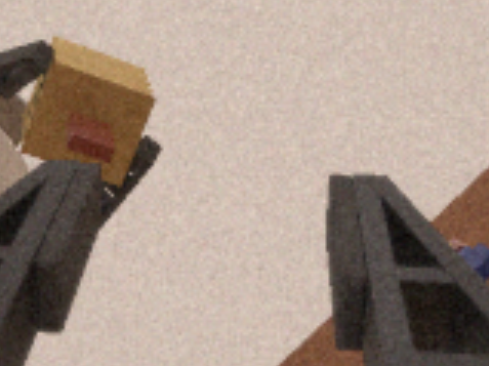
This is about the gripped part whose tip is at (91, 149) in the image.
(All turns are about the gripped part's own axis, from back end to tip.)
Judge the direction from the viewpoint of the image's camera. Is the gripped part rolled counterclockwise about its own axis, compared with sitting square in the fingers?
yes
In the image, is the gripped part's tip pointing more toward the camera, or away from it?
toward
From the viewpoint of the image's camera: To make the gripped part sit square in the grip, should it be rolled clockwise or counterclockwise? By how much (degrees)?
23° clockwise
